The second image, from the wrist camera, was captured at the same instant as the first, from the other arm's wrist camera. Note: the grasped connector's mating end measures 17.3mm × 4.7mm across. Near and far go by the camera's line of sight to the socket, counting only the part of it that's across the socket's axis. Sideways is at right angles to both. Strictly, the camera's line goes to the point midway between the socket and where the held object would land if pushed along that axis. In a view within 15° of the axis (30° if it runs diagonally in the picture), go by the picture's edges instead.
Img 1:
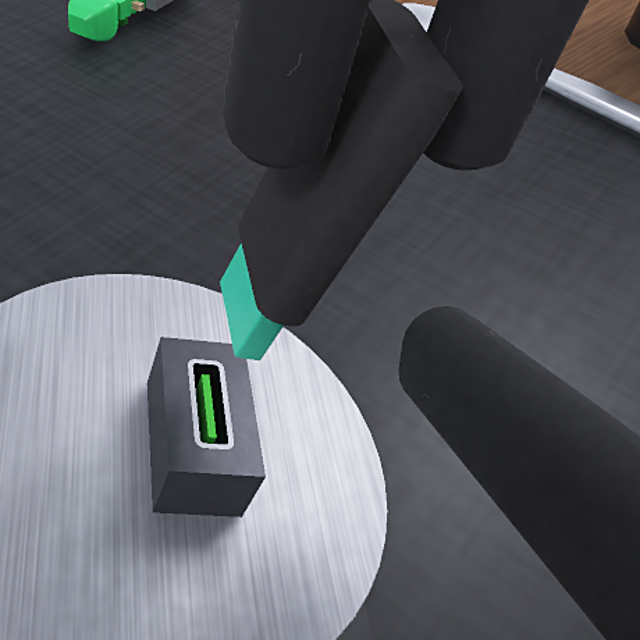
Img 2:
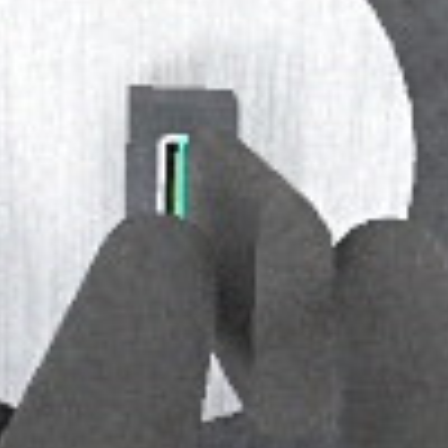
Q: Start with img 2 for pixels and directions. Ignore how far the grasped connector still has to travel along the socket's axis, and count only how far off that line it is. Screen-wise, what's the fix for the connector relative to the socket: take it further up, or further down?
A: Take it further down on the screen.
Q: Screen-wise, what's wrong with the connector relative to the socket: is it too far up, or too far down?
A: It's too far up on the screen.
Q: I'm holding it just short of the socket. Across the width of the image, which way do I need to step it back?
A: To the left.
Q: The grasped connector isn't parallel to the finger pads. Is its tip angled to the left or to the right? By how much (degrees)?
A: 15° left
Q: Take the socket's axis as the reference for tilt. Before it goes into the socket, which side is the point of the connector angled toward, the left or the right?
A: It's angled toward the left.
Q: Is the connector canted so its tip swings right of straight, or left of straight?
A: Left
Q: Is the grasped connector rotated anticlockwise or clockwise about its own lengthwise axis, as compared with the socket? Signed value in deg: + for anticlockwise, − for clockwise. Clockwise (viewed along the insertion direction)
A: +2
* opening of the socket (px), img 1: (209,402)
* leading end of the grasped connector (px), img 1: (239,319)
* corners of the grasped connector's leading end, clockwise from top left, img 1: (219,281), (243,285), (261,362), (234,358)
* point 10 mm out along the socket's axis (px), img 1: (224,367)
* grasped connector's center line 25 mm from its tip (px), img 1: (309,204)
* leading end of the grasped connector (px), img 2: (195,198)
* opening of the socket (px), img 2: (180,199)
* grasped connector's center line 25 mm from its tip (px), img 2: (234,251)
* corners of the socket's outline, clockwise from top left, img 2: (165,141), (199,142), (195,254), (162,254)
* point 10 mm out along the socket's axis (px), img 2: (183,216)
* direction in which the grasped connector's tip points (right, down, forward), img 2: [-0.24, -0.30, 0.92]
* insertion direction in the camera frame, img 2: [-0.11, -0.31, 0.94]
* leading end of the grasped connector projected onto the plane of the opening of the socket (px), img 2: (189,169)
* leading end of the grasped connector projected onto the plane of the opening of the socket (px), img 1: (213,382)
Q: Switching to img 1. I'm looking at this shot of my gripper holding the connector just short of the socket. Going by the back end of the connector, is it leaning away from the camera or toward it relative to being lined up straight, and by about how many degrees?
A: Away from the camera, 3°
